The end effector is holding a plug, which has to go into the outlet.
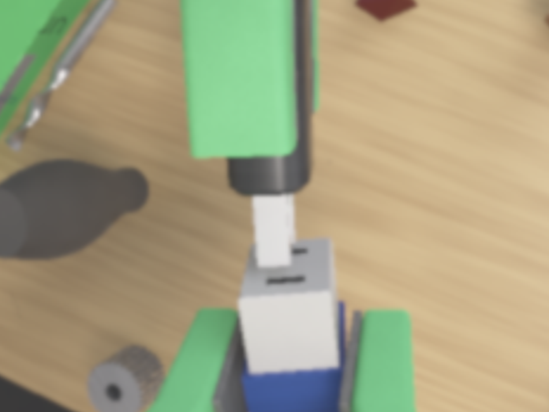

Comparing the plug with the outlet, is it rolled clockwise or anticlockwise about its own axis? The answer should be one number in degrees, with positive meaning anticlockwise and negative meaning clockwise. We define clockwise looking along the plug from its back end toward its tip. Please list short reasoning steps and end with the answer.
Across its tip, its midline runs from (261, 255) to (292, 254)
Matched to the outlet, that would run from (261, 255) to (293, 254)
So it's rolled about 1° clockwise
So: -1
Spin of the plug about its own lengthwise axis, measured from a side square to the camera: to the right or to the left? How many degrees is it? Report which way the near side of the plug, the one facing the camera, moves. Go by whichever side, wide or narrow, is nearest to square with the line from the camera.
6° left
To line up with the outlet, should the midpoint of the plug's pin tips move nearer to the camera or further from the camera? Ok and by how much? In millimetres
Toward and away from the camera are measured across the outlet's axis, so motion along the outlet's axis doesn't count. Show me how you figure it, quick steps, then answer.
Tip at (277, 255), outlet at (287, 265)
Gap along the axis ≈ 0.9 mm
Pushed straight in, it lands at (277, 259)
Its miss has a component of 7.7 px further from the camera
Scale that way ≈ 2.14 px/mm
Offset = 7.7 / 2.14 = 3.6 mm
So: 3.6 mm nearer
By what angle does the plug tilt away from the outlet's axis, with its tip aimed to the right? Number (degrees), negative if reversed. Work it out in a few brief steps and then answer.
Tip at (277, 255)
20 mm back along its center line: (271, 157)
If it were straight, that would be at (266, 160)
The difference has a component of 5.9 px to the right
At about 5.19 px/mm, that's 5.9 / 5.19 = 1.1 mm
Its back end leans asin(1.1 / 20) = 3° that way, so its tip points to the left
So: -3
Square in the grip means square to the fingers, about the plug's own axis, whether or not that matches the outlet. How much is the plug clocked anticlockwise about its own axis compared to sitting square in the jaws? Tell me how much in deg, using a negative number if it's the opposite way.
3
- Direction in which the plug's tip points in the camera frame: [-0.01, 0.93, 0.37]
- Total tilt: 6°
